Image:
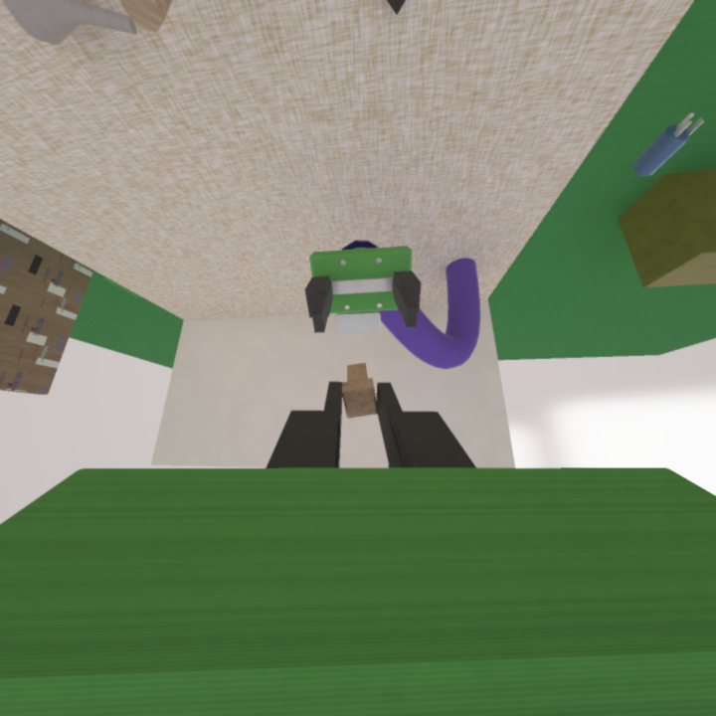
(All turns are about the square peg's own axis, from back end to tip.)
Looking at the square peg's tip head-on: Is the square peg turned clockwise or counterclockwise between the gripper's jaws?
clockwise
